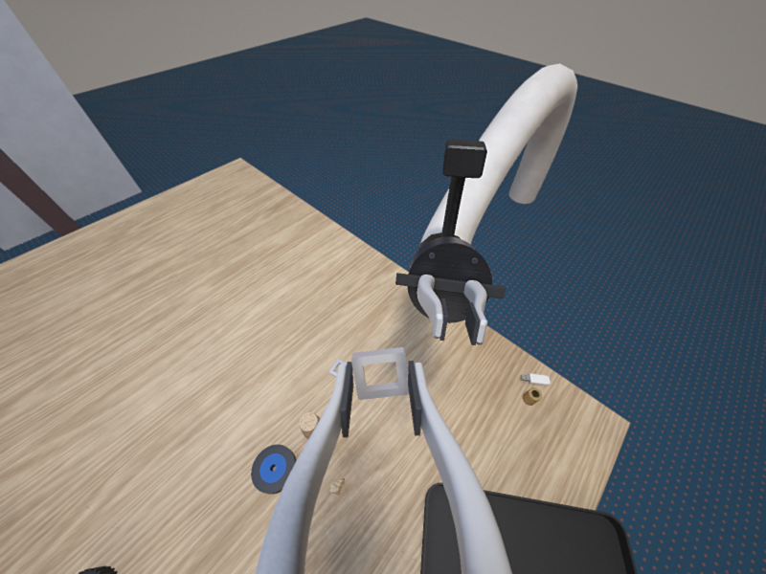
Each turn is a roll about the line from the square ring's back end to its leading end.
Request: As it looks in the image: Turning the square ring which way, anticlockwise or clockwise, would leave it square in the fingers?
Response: Clockwise

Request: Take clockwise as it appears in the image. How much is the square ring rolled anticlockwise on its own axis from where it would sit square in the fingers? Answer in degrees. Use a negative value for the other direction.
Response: 5

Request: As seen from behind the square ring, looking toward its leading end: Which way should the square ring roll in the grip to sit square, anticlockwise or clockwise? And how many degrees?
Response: Clockwise, 5°
